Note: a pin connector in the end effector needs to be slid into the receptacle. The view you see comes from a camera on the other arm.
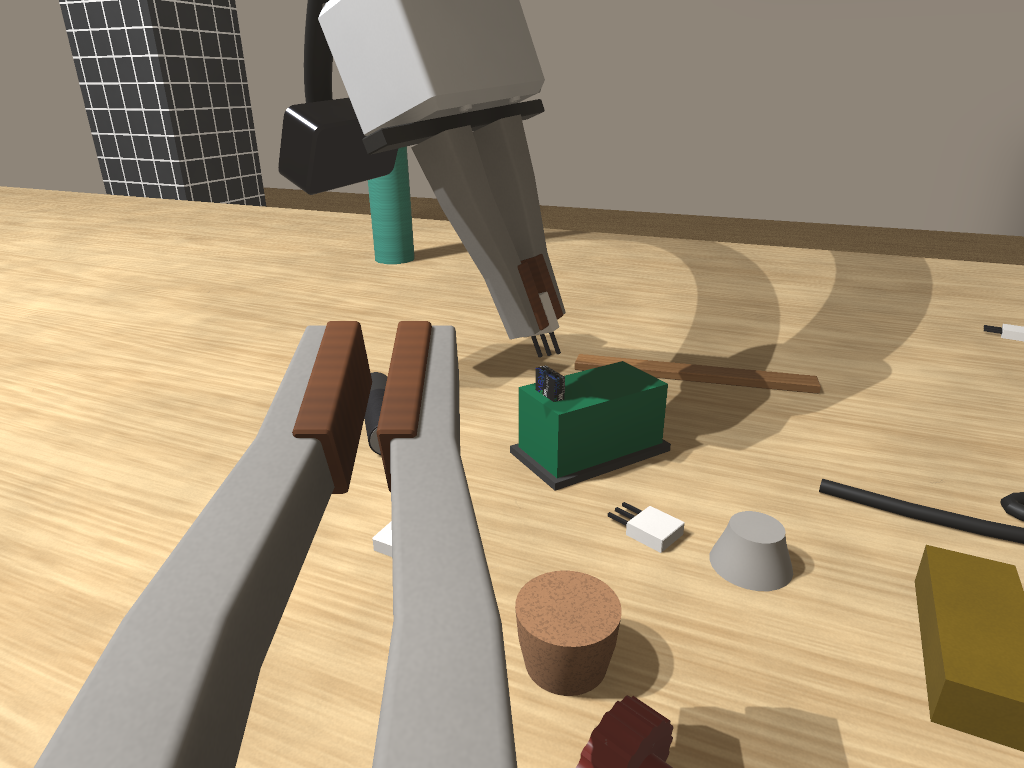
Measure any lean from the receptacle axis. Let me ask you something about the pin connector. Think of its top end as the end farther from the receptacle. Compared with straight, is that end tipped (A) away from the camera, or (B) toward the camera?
A
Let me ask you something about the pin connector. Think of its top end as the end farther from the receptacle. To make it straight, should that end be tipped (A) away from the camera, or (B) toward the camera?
B
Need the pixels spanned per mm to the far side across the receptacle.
0.9
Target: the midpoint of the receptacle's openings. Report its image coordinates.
(550, 372)
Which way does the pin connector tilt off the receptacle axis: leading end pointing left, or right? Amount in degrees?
Right, 20 degrees
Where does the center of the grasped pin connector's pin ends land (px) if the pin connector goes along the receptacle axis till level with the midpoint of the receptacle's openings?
(549, 371)
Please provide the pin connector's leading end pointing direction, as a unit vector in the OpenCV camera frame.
[0.34, 0.91, 0.25]
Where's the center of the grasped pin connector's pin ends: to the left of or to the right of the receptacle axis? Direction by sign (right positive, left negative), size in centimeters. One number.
-0.04
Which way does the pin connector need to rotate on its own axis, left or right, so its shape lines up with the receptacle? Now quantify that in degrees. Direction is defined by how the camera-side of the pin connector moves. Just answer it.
Left, 26 degrees
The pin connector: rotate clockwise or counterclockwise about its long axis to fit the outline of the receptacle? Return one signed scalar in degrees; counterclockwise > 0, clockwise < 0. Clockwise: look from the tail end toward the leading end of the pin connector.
-26
